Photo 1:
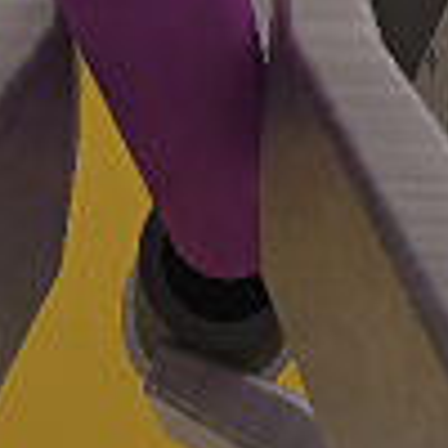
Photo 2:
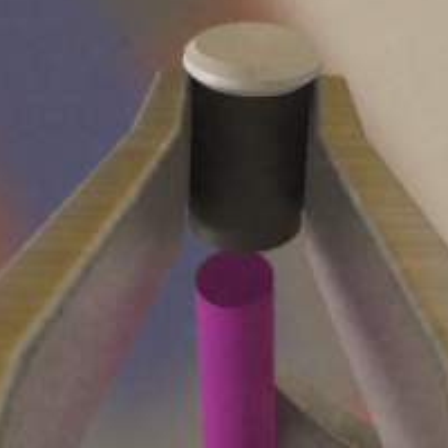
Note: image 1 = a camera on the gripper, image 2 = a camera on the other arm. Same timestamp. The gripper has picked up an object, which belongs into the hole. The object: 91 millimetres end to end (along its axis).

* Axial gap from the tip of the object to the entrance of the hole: 1.17 cm
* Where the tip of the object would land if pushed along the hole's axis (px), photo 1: [224, 239]
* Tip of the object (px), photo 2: [234, 276]
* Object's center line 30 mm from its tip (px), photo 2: [238, 404]
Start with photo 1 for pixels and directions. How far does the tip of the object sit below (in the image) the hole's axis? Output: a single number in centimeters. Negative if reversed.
-0.15
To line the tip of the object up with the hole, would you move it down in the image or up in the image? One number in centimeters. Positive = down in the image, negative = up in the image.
+0.15
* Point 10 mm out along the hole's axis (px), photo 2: [242, 271]
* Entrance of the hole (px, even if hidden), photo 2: [245, 218]
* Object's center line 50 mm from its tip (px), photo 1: [171, 38]
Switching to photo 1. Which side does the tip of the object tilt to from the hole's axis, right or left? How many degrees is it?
Right, 9°
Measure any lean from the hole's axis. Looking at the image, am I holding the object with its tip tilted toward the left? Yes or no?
No
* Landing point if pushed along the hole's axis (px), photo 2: [237, 215]
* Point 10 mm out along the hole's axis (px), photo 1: [232, 229]
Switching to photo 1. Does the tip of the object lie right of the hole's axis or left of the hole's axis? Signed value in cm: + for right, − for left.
-0.03
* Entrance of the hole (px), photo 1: [226, 253]
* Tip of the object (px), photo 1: [231, 210]
